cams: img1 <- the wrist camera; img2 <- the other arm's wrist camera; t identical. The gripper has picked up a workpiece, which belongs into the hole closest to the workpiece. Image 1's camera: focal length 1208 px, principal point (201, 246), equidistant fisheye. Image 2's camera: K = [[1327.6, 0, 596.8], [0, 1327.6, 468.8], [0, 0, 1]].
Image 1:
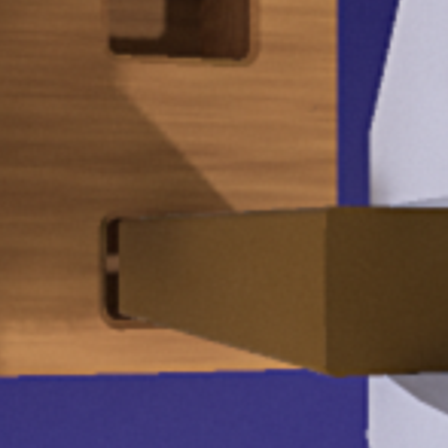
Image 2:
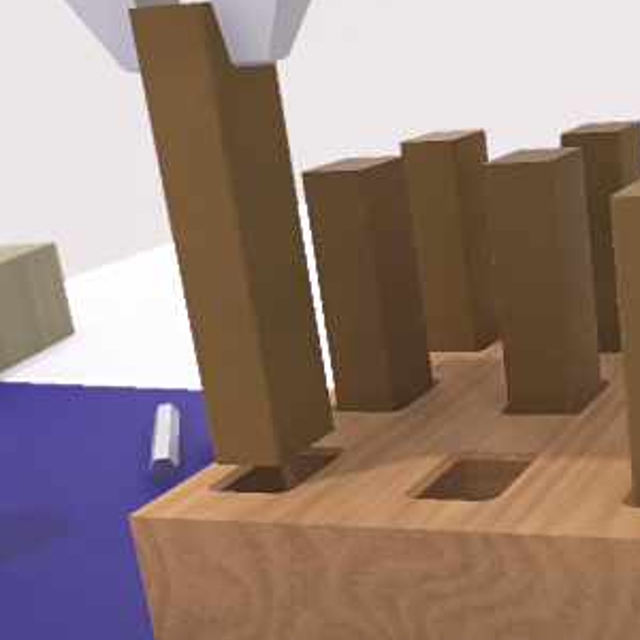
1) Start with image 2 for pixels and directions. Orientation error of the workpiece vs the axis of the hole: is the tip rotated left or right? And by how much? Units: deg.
0°
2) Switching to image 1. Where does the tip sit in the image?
(189, 266)
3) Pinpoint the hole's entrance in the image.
(180, 269)
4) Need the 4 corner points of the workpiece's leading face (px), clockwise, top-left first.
(118, 217), (258, 219), (257, 313), (118, 315)
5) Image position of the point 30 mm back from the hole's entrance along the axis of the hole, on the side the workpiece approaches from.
(243, 275)
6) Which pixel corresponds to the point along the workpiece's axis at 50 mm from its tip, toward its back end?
(314, 278)
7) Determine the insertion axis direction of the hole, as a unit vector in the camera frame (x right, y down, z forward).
[-0.28, -0.01, 0.96]
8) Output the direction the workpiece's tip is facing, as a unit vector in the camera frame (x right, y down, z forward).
[-0.28, -0.01, 0.96]
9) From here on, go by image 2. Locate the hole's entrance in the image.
(278, 468)
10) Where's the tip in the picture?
(277, 446)
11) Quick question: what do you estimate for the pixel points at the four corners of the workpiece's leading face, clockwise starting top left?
(213, 464), (272, 427), (337, 428), (281, 466)
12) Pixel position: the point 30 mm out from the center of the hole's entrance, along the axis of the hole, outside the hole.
(251, 313)
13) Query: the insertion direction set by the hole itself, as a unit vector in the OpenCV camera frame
[0.08, 0.94, 0.34]
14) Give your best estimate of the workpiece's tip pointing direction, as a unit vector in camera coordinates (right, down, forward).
[0.08, 0.94, 0.34]
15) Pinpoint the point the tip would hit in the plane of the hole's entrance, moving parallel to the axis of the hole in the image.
(280, 468)
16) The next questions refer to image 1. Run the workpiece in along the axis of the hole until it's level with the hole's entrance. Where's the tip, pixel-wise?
(181, 266)
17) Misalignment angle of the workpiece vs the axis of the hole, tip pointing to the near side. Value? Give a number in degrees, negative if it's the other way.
0
